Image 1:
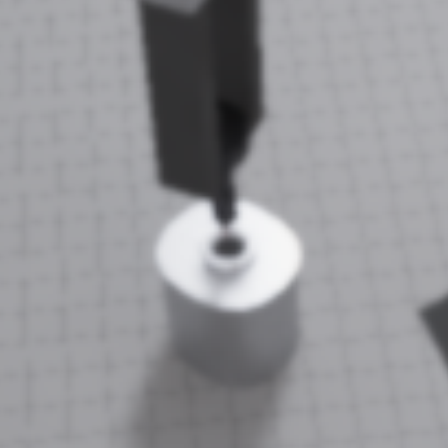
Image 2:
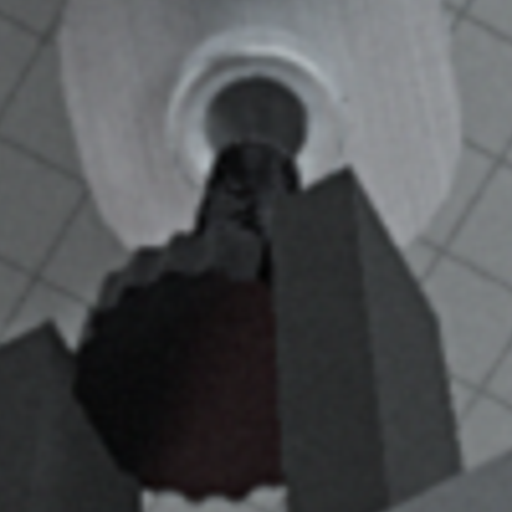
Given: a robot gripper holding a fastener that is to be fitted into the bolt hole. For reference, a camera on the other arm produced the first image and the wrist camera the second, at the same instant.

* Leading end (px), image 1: (226, 216)
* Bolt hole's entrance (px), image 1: (228, 244)
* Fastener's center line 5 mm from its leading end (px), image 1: (223, 201)
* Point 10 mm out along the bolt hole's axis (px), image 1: (225, 211)
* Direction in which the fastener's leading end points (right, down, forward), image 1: [0.06, 0.51, 0.86]
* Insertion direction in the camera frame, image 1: [0.02, 0.59, 0.80]
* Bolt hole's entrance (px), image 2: (256, 131)
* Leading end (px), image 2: (255, 178)
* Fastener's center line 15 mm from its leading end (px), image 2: (229, 285)
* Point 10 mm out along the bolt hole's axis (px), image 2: (255, 188)
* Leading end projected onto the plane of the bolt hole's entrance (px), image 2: (256, 131)
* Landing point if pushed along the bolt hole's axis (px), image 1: (228, 244)
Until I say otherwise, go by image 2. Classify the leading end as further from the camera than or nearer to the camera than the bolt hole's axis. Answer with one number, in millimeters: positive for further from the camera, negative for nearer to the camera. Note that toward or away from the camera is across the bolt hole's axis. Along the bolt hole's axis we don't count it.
0.0
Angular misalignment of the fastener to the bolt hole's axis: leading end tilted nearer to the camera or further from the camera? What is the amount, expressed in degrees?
Nearer, 3°
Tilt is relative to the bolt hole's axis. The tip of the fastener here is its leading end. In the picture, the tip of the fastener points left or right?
right
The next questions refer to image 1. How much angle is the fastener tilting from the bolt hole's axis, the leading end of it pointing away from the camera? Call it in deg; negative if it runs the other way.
5
